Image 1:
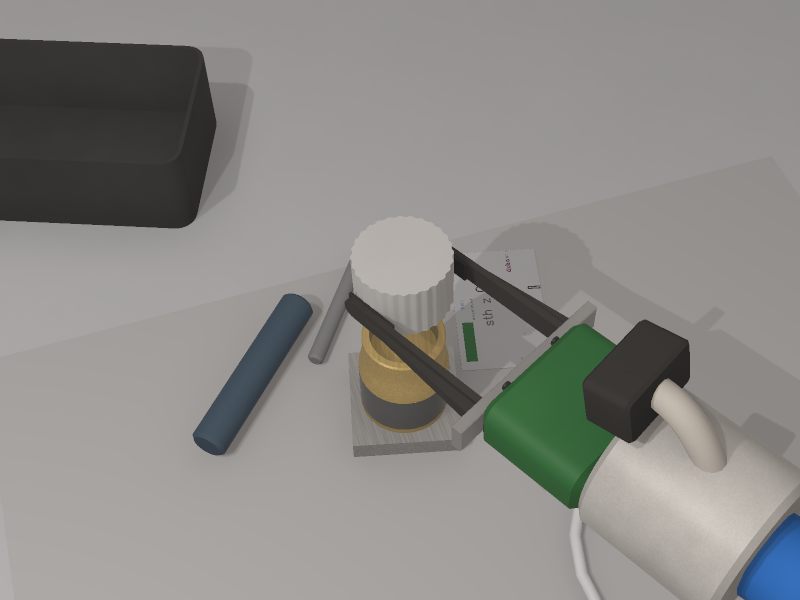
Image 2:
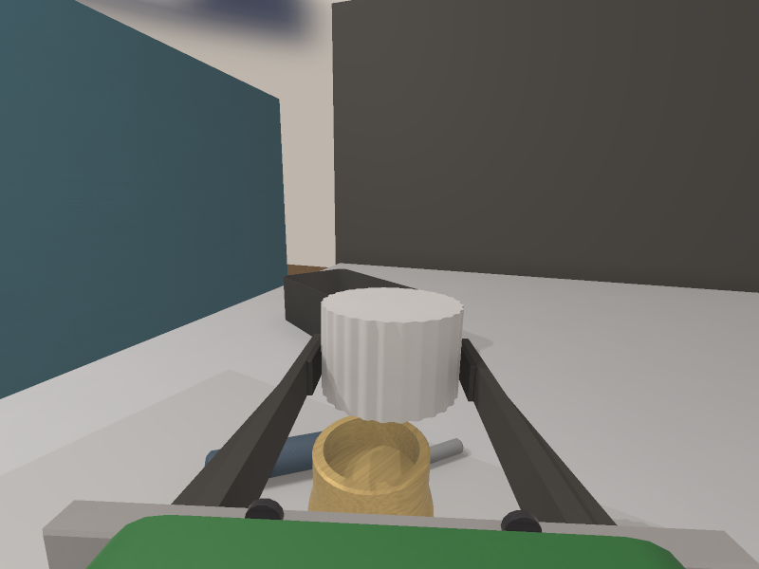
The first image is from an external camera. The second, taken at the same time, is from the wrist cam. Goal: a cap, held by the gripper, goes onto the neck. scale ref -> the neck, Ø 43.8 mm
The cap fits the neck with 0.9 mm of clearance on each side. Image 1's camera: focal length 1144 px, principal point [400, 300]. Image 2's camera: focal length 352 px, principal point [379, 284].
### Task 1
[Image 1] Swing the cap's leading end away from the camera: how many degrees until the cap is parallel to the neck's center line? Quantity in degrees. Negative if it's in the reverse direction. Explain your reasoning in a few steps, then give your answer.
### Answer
If it were straight, the cap would be seen about 36° from end-on
It's seen about 38° from end-on
Its tail end leans 38 - 36 = 2° away from the camera, so its leading end points towards the camera
So: +2

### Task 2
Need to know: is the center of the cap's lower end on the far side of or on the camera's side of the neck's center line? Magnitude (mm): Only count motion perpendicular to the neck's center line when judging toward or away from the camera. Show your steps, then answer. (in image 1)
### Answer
Image 1: leading end at [404, 295], neck at [403, 333]
Image 2: leading end at [389, 384], neck at [371, 445]
Let g be the gap along the axis, d the offset away from image 1's camera, and s the offset to the right in image 1
s ≈ 0.4 mm
In image 1 it looks 19.3 mm out along the axis: 0.56 g + 0.83 d = 19.3
In image 2 it looks 20.8 mm out along the axis: 0.79 g + 0.41 d - 0.46 s = 20.8
Solving: g = 22.3 mm, d = 8.2 mm
So: 8.2 mm to the far side
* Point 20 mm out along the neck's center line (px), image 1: [403, 311]
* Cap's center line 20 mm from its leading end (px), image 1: [402, 270]
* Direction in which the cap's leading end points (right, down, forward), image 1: [0.03, 0.61, 0.79]
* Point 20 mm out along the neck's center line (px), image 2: [372, 397]
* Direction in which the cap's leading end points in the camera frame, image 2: [-0.02, 0.98, 0.19]
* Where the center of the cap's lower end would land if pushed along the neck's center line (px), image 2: [388, 436]
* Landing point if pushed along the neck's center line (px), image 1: [404, 320]

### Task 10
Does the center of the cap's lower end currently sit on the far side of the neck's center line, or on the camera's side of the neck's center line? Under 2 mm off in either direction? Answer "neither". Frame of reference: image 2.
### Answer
Far side

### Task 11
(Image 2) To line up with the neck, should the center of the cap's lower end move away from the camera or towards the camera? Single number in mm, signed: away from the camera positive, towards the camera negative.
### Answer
-5.5

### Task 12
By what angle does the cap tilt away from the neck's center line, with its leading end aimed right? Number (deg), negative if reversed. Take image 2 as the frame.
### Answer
0
